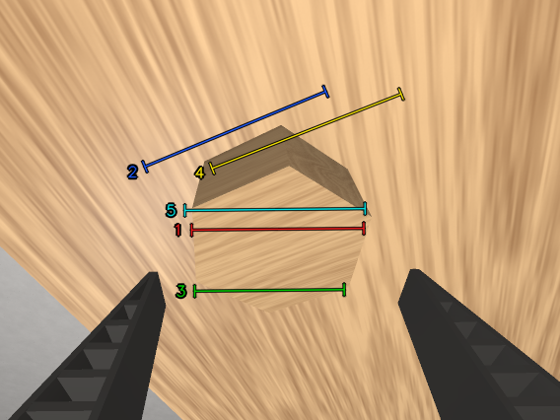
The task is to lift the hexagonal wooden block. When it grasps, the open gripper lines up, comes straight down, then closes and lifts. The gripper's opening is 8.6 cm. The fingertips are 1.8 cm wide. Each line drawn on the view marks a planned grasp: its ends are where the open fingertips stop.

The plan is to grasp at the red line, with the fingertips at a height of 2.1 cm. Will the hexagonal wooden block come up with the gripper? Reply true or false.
true
